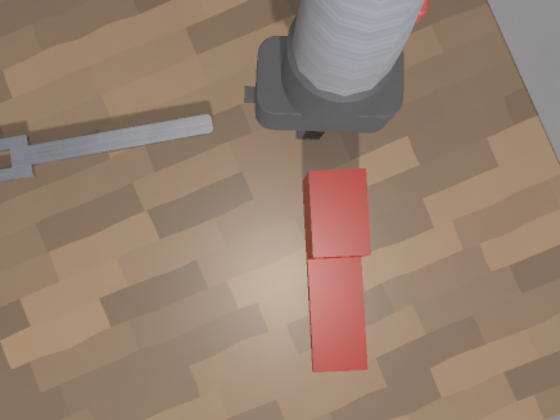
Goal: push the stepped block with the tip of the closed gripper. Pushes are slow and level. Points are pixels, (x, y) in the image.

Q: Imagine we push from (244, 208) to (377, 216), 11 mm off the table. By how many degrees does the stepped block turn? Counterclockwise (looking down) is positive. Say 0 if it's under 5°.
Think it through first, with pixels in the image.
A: In the image, it goes mostly right.
The center of mass is at (335, 239).
The push's line passes above the center of mass.
Pushing right, above the center of mass, turns it clockwise.
Answer: -51
